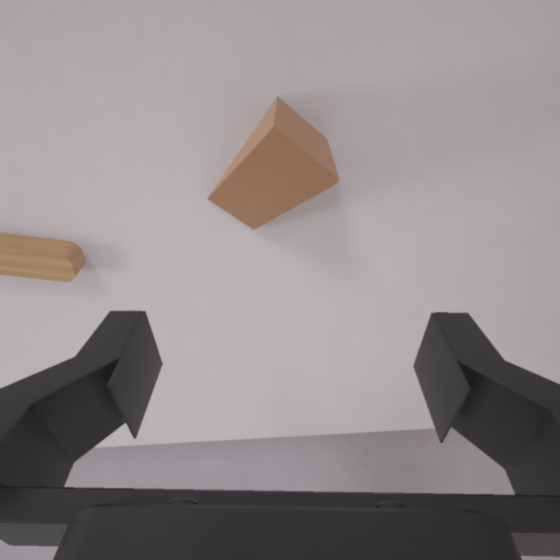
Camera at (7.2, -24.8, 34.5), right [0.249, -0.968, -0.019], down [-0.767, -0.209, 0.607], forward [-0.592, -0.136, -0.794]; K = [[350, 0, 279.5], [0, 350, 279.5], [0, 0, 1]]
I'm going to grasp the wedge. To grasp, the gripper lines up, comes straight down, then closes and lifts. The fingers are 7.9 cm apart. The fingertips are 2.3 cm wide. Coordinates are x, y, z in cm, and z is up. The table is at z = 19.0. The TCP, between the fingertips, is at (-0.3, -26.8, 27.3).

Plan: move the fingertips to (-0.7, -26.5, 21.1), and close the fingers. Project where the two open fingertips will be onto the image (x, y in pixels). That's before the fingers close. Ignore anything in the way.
(190, 242) and (368, 242)

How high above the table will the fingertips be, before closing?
2.1 cm

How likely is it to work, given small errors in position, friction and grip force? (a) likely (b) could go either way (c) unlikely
c

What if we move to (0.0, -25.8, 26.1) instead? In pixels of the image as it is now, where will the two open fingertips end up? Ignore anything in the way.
(136, 300) and (387, 301)
